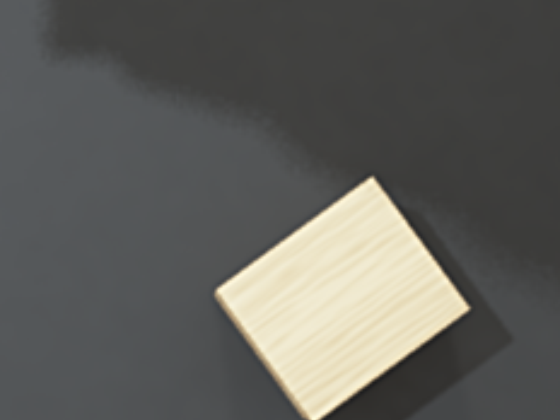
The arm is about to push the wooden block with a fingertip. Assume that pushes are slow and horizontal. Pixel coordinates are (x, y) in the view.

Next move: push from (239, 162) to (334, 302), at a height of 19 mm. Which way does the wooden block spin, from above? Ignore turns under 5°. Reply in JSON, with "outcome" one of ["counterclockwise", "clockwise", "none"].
{"outcome": "none"}
